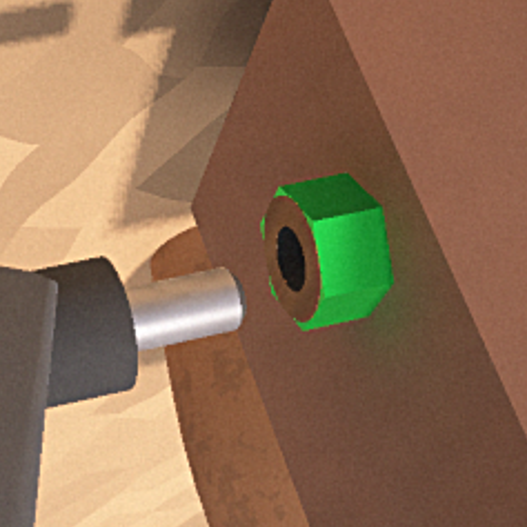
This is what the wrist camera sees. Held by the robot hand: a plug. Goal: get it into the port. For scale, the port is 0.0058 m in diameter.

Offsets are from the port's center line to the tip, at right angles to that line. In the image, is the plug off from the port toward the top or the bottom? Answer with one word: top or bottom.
bottom

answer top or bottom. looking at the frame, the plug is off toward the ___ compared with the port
bottom

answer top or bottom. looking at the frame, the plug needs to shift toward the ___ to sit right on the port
top
